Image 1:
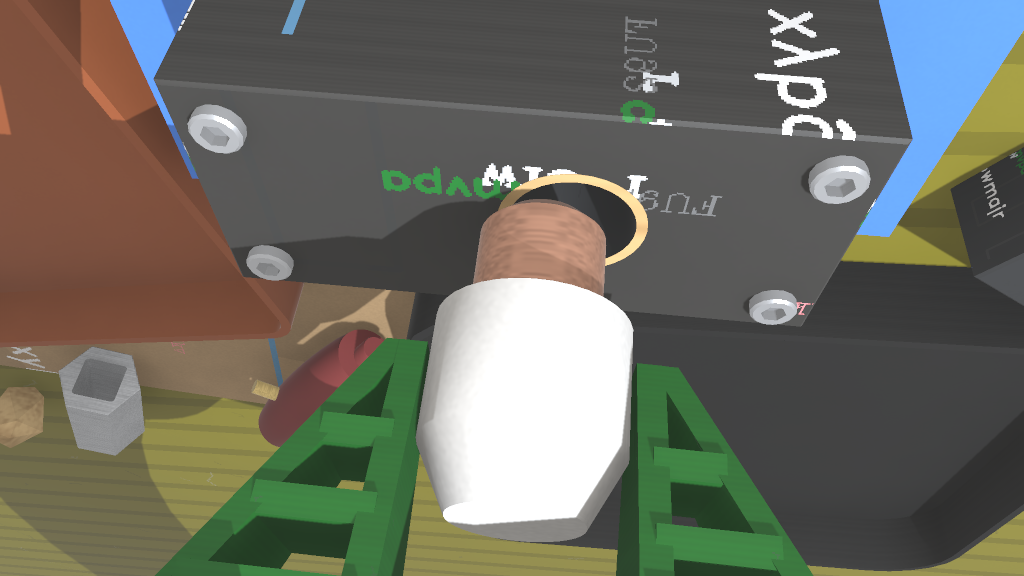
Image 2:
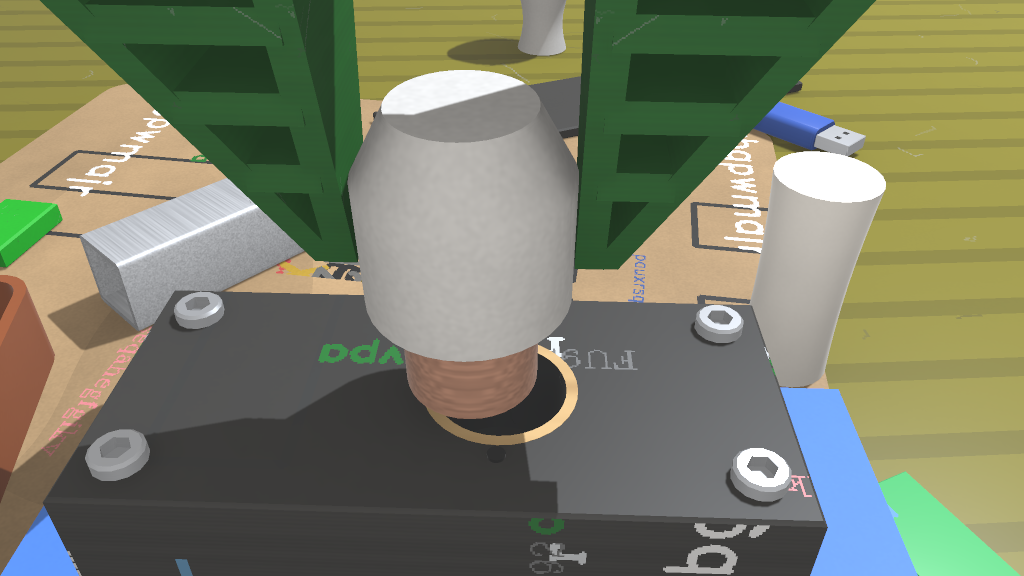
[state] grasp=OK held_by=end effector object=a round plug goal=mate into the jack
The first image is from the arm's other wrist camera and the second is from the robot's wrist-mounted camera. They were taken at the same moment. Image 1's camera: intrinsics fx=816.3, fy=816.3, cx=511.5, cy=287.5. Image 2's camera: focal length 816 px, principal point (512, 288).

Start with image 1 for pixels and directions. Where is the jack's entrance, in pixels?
(571, 225)
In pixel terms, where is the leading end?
(544, 225)
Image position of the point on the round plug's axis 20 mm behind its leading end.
(529, 379)
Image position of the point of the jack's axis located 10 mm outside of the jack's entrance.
(566, 295)
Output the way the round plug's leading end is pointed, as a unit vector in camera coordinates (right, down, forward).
[0.10, -0.85, 0.51]
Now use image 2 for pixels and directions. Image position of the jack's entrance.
(500, 387)
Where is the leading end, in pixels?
(472, 383)
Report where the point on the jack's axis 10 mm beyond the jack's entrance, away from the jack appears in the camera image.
(500, 319)
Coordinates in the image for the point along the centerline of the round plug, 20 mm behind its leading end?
(467, 242)
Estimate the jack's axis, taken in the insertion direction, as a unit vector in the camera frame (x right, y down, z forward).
[-0.01, 0.81, 0.59]
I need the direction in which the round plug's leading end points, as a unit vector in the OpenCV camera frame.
[0.00, 0.78, 0.63]
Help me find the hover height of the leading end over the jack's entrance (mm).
0.4
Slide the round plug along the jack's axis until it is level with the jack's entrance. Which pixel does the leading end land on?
(473, 386)
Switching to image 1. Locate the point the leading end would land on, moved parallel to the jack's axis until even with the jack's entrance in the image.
(544, 222)
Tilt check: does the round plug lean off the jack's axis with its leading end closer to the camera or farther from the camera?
Closer
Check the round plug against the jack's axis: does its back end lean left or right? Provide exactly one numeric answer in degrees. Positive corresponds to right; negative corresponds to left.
-0.4
